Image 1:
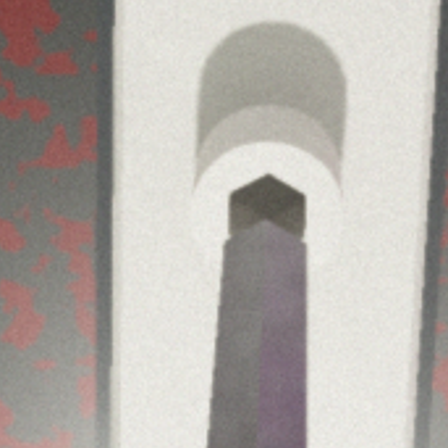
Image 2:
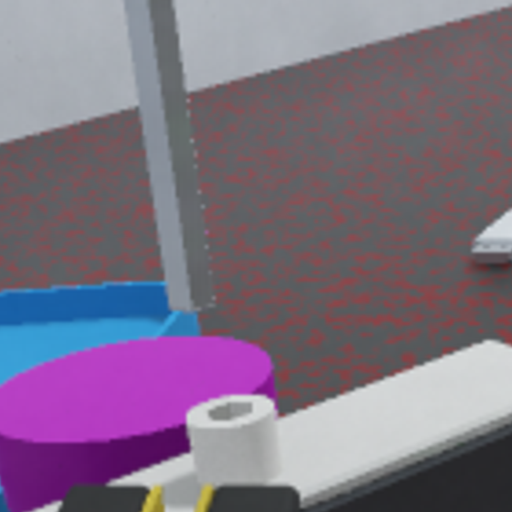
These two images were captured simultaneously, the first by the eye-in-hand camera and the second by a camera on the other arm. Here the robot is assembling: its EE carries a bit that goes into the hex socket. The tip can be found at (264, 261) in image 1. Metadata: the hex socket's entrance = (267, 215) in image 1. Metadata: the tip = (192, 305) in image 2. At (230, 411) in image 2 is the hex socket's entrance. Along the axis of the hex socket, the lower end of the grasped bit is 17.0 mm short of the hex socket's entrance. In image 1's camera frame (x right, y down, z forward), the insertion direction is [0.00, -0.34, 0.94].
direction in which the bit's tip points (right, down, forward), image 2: [0.08, 0.91, 0.40]
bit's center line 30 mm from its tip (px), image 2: (161, 89)
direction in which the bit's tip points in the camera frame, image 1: [0.00, -0.37, 0.93]
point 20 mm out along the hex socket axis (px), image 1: (264, 312)
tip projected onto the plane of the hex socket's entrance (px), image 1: (267, 182)
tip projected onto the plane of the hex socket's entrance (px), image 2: (213, 417)
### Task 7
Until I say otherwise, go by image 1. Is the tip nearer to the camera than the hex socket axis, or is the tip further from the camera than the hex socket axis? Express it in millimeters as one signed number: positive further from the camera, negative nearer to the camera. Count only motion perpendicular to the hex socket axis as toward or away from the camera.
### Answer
-3
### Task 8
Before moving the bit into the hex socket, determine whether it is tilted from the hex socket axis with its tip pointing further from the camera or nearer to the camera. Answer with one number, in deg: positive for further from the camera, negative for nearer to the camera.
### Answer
-2.2
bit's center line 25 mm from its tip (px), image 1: (258, 423)
